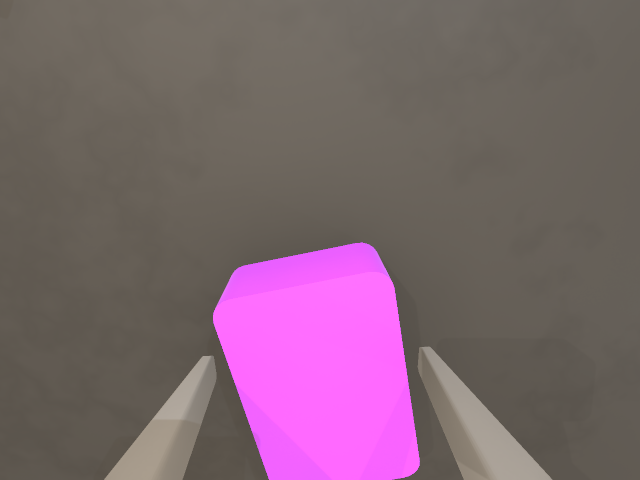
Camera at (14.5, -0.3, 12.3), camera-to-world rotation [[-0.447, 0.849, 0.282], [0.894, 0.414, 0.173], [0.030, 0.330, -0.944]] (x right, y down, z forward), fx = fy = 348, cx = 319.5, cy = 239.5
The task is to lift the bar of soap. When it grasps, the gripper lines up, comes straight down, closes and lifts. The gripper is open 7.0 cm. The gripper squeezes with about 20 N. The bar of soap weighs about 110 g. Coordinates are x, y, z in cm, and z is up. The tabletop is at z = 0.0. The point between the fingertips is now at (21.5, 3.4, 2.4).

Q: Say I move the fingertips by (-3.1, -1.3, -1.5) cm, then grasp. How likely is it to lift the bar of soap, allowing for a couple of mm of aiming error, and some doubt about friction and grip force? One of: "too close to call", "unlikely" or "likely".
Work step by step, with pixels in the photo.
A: Open fingertips: (222, 259) and (420, 252)
Their height above the table: 0.9 cm
Way in: clear.
The fingers overlap it by 1.8 cm from their tips.
They meet a corner or a slope.
That's too steep for friction to hold.
Answer: unlikely

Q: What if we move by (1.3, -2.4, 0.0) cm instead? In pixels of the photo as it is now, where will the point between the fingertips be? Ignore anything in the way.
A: (236, 365)

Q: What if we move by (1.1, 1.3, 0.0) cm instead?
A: (336, 397)

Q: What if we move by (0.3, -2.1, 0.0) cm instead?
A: (257, 347)
